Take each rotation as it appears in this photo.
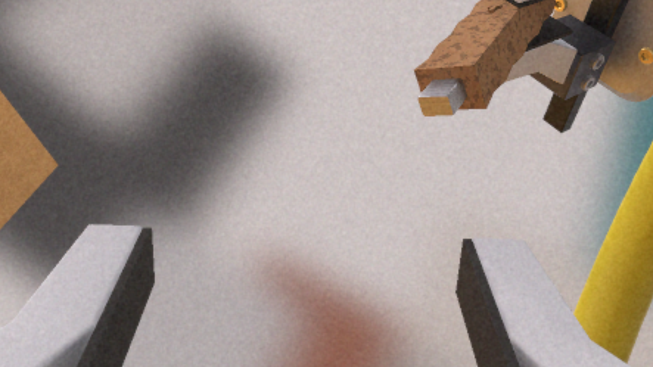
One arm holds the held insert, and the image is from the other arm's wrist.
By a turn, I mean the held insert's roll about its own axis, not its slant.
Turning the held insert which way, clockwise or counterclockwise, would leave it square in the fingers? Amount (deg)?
31° clockwise
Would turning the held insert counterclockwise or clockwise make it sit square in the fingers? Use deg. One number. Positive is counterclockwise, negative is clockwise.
-31
